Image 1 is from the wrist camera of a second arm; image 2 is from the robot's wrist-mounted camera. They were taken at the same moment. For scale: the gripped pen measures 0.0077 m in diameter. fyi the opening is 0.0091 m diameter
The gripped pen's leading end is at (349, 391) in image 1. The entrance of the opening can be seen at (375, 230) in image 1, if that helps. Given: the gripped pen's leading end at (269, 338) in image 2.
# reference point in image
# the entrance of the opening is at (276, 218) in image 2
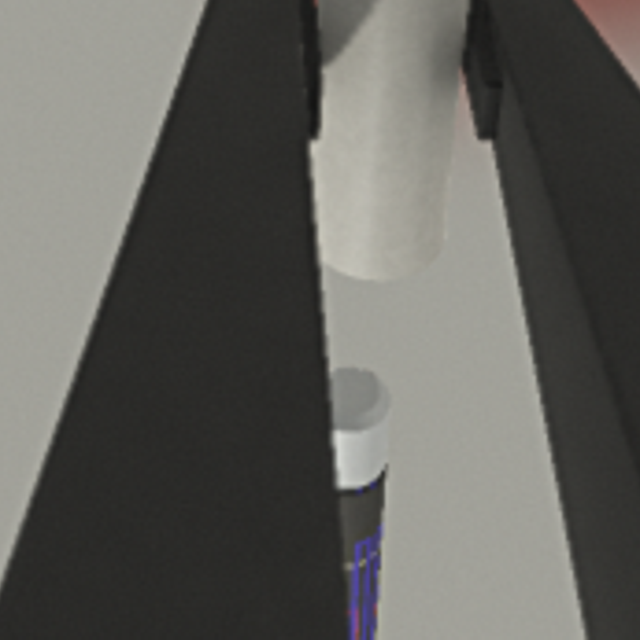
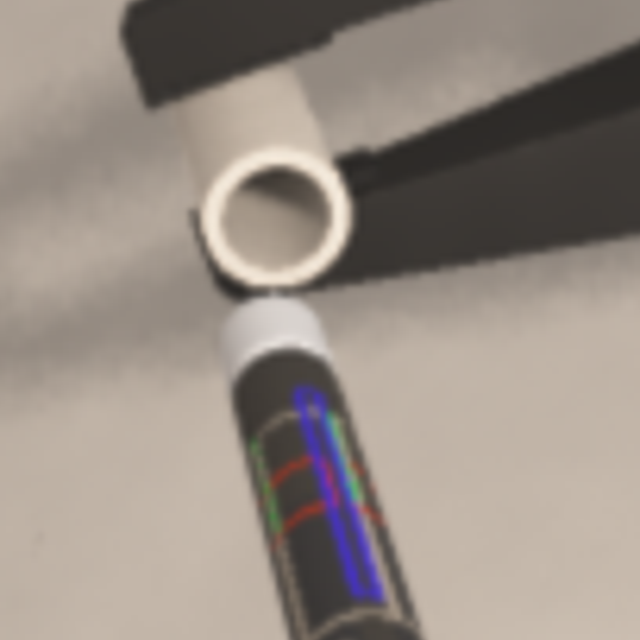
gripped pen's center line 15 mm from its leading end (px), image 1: (344, 502)
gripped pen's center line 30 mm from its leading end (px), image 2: (329, 546)
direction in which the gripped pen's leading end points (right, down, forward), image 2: [-0.17, -0.47, 0.87]
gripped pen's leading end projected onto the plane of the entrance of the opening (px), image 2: (234, 223)
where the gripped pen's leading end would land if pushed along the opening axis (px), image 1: (362, 203)

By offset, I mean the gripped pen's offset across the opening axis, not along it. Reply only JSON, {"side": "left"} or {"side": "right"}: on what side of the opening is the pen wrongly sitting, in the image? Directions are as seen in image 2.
{"side": "left"}

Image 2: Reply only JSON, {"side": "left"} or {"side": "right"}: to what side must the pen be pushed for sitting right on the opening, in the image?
{"side": "right"}
